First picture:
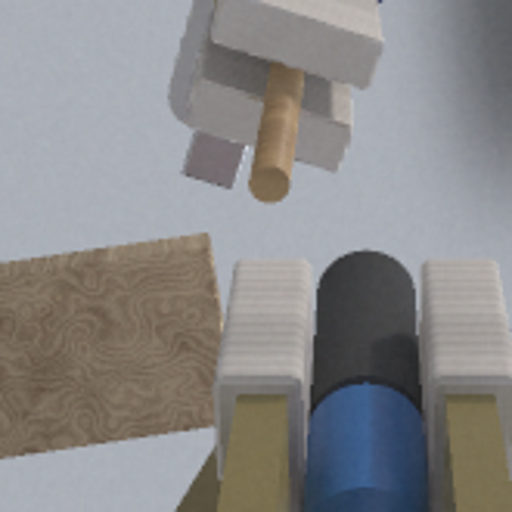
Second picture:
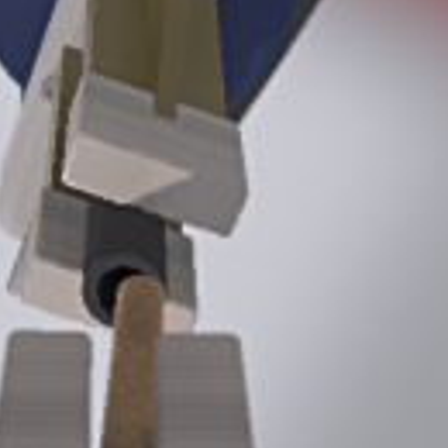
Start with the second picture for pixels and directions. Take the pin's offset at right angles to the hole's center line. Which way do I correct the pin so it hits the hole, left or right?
left

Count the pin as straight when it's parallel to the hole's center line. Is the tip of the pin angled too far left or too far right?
Too far right

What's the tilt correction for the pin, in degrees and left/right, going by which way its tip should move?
2° left

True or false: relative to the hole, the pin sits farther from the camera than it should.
False

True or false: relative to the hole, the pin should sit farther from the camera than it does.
True

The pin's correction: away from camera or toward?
Away from the camera.
